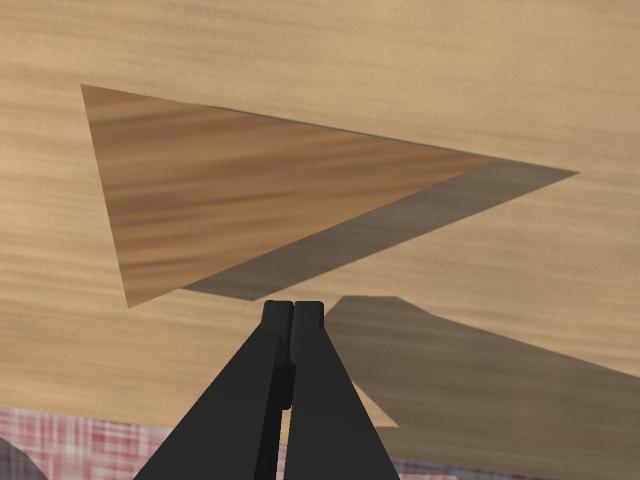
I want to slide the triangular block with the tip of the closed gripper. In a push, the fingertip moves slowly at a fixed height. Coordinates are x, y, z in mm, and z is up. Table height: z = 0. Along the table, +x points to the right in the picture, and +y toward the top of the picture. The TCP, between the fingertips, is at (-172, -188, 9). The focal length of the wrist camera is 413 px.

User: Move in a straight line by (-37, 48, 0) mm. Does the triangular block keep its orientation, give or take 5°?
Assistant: No.

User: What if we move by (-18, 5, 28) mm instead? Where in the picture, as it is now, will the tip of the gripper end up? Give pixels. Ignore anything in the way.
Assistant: (186, 356)
